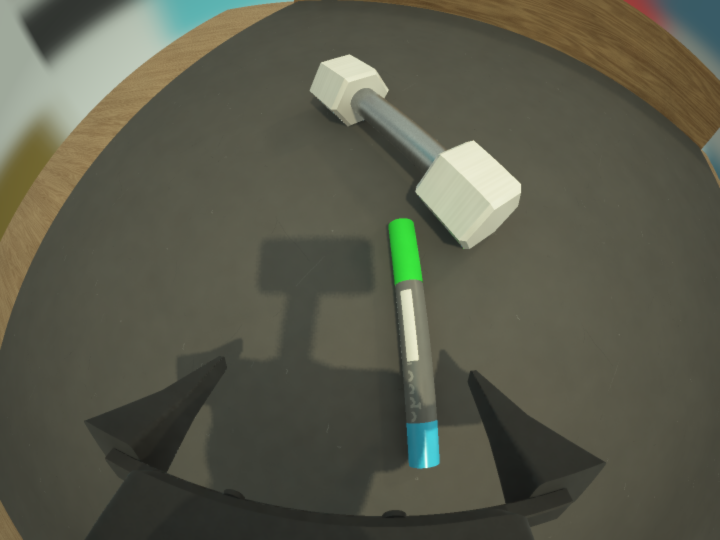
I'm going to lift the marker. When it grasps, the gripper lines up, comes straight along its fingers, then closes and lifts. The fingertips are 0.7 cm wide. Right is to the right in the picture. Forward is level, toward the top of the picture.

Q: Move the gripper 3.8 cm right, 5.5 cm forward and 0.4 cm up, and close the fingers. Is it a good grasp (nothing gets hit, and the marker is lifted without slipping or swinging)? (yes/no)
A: no

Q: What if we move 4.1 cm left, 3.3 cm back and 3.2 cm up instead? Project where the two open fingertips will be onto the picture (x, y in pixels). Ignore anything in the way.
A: (110, 415) and (379, 479)

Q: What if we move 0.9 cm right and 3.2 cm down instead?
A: (265, 369) and (463, 378)

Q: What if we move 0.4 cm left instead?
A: (218, 361) and (460, 376)

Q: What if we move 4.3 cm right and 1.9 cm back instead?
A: (316, 411) and (551, 402)

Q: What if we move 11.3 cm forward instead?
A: (260, 170) and (440, 172)

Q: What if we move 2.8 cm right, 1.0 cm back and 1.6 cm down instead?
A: (291, 390) and (510, 391)
